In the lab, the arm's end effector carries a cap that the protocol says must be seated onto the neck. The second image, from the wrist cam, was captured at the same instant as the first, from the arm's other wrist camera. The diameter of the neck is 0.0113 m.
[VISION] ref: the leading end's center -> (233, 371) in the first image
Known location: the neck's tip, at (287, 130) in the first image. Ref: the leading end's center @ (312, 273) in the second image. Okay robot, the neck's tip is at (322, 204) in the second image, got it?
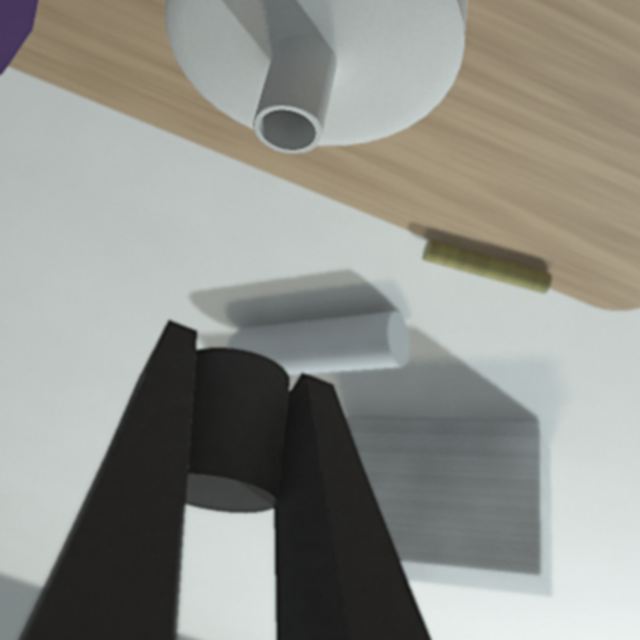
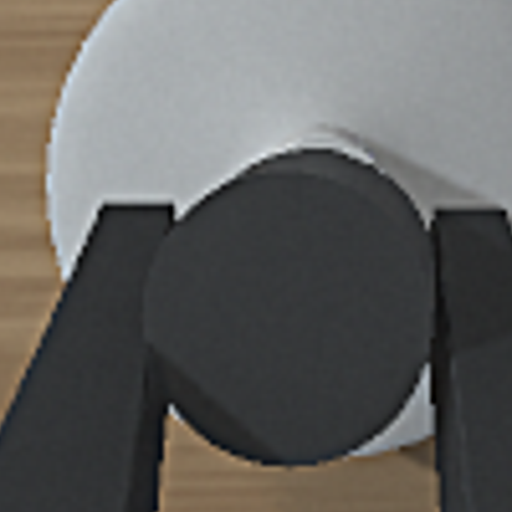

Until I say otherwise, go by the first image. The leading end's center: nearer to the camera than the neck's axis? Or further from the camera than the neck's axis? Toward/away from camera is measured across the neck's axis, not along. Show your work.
Leading end at (233, 371), neck at (287, 130)
Gap along the axis ≈ 42.2 mm
Pushed straight on, it lands at (291, 134)
Its miss has a component of 3.0 px further from the camera
Scale that way ≈ 4.25 px/mm
Offset = 3.0 / 4.25 = 0.7 mm
=> Further
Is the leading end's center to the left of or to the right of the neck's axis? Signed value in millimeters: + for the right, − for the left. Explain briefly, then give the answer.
Leading end at (233, 371), neck at (287, 130)
Gap along the axis ≈ 42.2 mm
Pushed straight on, it lands at (291, 134)
Its miss has a component of 5.2 px to the right
Scale that way ≈ 6.27 px/mm
Offset = 5.2 / 6.27 = 0.8 mm
=> 0.8
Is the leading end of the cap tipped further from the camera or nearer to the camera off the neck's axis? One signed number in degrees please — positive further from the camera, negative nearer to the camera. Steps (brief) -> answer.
If it were straight, the cap would be seen about 65° from end-on
It's seen about 67° from end-on
Its tail end leans 67 - 65 = 2° further from the camera, so its leading end points nearer to the camera
=> -2
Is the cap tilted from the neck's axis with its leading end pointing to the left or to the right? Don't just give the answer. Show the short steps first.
Leading end at (233, 371)
10 mm back along its center line: (222, 447)
If it were straight, that would be at (215, 445)
The difference has a component of 7.0 px to the right
At about 8.25 px/mm, that's 7.0 / 8.25 = 0.8 mm
Its tail end leans asin(0.8 / 10) = 5° that way, so its leading end points to the left
=> Left
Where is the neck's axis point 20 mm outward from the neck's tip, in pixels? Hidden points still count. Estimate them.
(262, 230)
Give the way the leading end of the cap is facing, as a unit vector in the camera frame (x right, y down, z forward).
[0.14, -0.81, 0.57]
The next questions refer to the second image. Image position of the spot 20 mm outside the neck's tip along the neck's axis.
(325, 234)
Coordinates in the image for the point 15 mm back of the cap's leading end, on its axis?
(287, 316)
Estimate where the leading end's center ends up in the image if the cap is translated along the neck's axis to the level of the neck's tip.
(310, 198)
